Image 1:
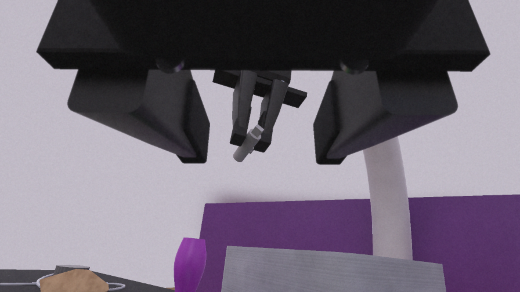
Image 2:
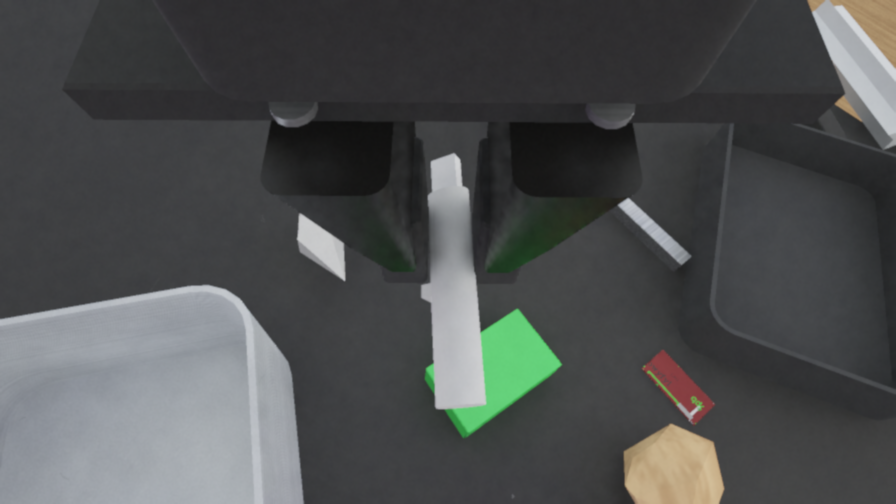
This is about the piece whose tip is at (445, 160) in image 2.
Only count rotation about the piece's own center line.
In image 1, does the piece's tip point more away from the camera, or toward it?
Toward

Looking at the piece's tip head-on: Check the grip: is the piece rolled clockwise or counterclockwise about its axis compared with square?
Clockwise
